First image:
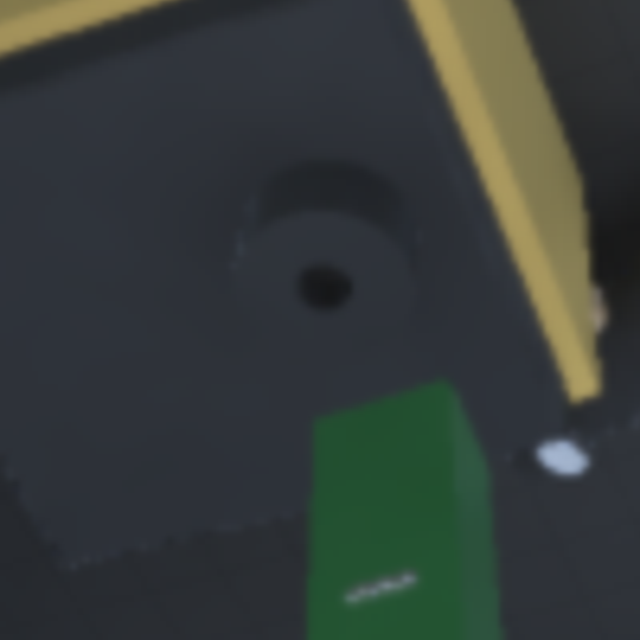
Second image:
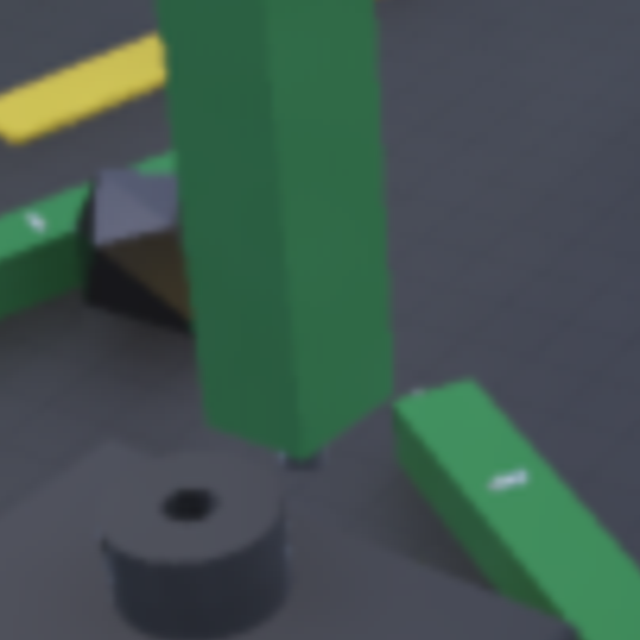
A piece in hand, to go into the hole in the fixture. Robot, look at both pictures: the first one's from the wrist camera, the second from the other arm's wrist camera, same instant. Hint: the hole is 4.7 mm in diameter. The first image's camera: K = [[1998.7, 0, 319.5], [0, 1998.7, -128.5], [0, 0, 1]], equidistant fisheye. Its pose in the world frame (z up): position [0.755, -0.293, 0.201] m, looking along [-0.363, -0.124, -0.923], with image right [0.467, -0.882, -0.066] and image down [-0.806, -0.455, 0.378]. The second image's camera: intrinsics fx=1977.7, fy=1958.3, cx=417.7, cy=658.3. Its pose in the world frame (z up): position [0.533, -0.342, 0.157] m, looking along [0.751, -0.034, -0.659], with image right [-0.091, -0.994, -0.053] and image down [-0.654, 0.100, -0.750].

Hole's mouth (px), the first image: (323, 288)
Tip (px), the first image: (401, 411)
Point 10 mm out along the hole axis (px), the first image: (315, 356)
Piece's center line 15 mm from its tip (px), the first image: (403, 521)
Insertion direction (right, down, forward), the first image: [0.07, -0.38, 0.92]
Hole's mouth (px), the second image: (190, 505)
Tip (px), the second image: (305, 458)
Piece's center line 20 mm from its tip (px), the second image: (285, 229)
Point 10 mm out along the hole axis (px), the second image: (174, 405)
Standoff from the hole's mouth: 6 mm
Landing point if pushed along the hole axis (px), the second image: (312, 521)
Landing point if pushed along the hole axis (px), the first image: (403, 367)
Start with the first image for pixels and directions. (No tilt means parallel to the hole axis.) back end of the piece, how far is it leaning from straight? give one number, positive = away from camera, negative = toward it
-2.3°
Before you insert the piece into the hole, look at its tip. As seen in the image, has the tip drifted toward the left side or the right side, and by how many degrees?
The left side, 2.4 degrees
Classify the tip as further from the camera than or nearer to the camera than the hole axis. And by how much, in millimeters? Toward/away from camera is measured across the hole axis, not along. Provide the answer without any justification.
8 mm further
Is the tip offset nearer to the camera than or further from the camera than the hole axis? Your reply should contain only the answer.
Further
